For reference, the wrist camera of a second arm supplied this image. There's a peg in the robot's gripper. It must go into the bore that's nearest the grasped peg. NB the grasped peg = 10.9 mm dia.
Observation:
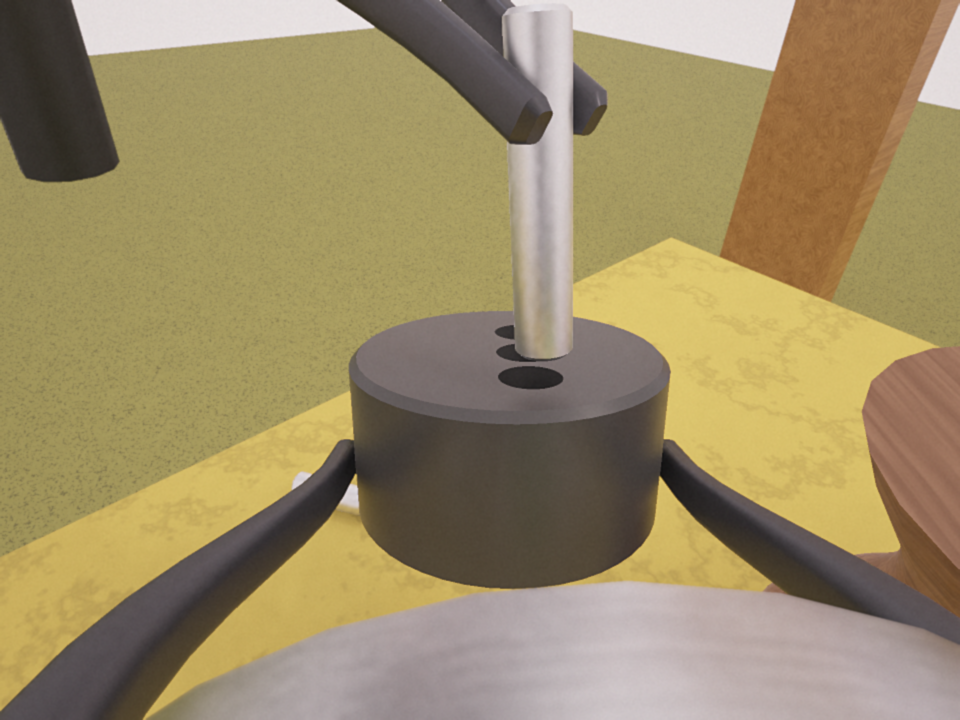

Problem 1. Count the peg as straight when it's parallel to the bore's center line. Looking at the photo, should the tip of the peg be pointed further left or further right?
It should be pointed further left.

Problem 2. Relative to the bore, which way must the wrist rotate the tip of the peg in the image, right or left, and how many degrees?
Left, 2.9 degrees

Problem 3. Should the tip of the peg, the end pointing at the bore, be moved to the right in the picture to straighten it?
No

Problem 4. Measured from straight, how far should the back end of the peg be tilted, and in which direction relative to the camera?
4.5°, away from the camera

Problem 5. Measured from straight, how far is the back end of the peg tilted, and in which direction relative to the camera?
4.5°, toward the camera

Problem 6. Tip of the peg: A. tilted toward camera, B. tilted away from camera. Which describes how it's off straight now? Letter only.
B

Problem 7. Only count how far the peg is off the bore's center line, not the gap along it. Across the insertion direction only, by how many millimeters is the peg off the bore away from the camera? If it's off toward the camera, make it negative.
-2.3 mm

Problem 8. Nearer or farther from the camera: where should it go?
farther

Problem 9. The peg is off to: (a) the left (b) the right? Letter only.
b

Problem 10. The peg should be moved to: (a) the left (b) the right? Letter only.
a
